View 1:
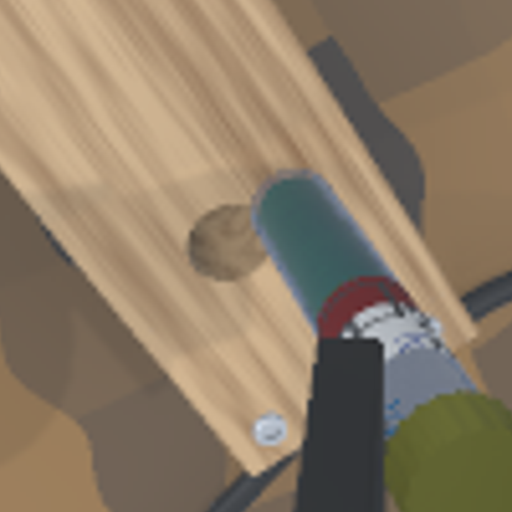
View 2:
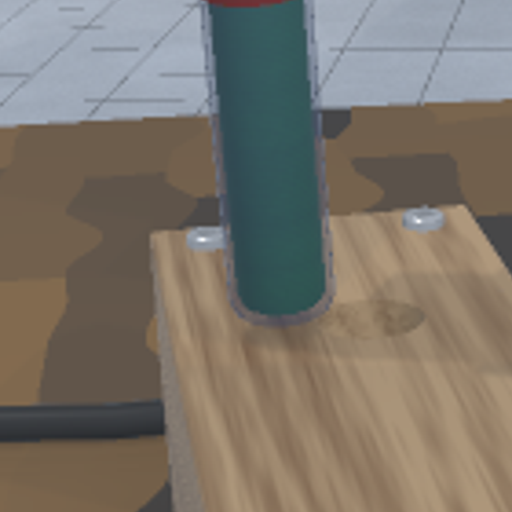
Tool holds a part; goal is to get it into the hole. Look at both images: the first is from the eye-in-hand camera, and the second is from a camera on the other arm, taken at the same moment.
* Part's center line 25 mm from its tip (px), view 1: (354, 303)
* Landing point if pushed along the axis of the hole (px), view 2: (284, 333)
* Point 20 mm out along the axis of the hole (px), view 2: (361, 102)
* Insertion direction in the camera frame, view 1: [-0.33, -0.60, 0.73]

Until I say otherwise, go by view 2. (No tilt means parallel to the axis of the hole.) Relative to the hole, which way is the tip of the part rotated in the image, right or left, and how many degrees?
Right, 1.8 degrees
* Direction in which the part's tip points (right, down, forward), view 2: [0.00, 0.89, 0.45]

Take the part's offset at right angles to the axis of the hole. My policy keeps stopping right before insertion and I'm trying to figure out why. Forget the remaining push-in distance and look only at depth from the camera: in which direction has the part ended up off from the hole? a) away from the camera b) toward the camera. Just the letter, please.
b

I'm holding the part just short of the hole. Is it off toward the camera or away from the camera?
It's off toward the camera.
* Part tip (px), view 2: (283, 304)
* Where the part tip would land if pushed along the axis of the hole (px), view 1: (284, 194)

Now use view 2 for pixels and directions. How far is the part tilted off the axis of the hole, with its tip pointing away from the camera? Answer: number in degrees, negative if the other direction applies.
6.5

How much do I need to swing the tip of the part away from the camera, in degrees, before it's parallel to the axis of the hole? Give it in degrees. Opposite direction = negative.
-6.5
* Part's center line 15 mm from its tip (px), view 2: (268, 147)
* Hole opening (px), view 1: (230, 243)
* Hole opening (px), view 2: (370, 318)
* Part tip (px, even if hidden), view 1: (290, 205)
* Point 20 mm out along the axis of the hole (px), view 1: (275, 341)
